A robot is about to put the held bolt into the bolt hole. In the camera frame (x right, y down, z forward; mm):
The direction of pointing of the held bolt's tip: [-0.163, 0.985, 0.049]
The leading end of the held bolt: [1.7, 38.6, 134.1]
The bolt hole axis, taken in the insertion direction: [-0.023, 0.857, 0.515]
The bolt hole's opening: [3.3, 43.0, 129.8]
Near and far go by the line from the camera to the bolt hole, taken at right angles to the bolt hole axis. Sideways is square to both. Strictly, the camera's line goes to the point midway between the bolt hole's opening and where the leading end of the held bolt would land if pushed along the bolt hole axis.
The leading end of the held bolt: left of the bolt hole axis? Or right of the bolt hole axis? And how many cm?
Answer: 0.19 cm left

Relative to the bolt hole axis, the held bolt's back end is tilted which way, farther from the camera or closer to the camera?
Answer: farther

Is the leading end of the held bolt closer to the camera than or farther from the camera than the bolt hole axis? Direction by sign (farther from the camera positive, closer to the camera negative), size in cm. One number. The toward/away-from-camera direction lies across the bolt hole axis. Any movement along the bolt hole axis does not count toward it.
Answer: +0.58

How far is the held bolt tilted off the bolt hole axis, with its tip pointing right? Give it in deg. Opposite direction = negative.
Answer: -7
